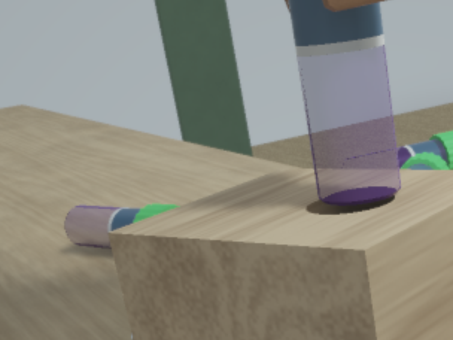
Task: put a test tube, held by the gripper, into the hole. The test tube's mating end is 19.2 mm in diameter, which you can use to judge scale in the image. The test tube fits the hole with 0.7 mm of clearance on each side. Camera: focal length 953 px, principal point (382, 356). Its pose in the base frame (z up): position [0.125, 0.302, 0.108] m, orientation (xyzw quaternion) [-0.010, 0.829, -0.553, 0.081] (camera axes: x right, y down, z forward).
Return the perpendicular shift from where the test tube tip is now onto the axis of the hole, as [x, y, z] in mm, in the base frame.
[2.3, 1.3, 0.0]

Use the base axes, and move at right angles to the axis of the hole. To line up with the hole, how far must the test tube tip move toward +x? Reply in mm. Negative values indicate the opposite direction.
2.3

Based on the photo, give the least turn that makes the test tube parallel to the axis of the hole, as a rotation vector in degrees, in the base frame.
[0, 0, 0]

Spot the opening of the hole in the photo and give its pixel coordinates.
(350, 202)

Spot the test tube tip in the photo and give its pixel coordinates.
(360, 195)

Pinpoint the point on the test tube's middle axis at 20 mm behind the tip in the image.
(348, 107)

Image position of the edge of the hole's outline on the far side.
(349, 193)

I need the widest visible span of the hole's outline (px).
90 px

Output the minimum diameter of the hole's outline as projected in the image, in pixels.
20 px

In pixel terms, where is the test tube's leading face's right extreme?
(397, 190)

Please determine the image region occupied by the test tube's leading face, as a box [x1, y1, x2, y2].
[323, 186, 397, 205]

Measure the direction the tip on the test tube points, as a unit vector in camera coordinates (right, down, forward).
[0.12, 0.92, 0.38]

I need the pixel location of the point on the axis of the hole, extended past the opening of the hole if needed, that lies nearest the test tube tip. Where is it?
(349, 197)

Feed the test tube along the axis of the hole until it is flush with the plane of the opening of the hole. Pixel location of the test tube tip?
(360, 200)

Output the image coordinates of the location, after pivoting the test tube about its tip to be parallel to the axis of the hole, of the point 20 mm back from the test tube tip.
(348, 107)
